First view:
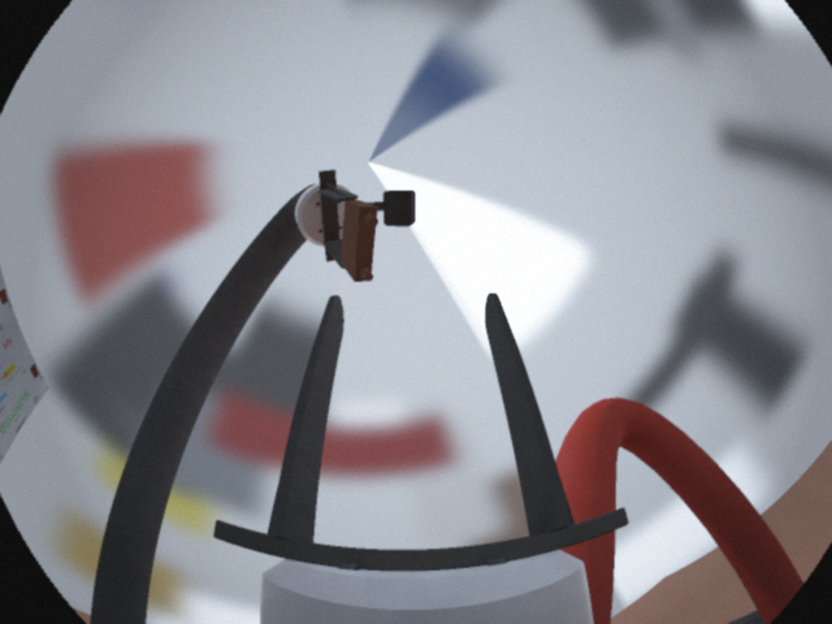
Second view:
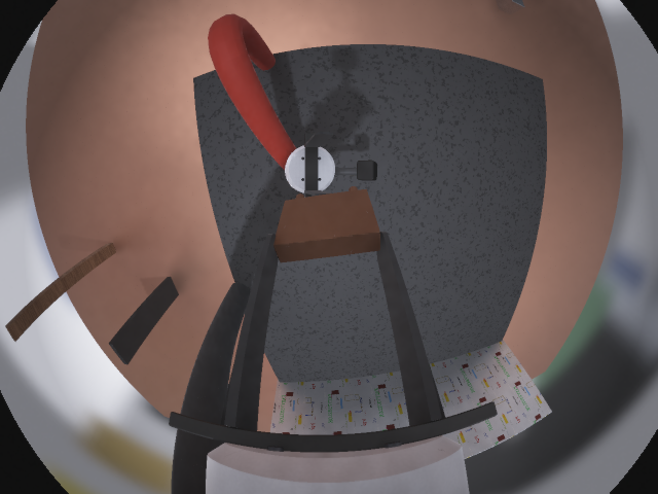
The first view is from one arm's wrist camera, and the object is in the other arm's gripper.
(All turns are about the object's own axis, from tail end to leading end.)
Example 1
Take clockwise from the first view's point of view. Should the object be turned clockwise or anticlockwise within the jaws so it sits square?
anticlockwise
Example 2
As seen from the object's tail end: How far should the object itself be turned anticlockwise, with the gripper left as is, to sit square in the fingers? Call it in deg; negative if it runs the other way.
-8
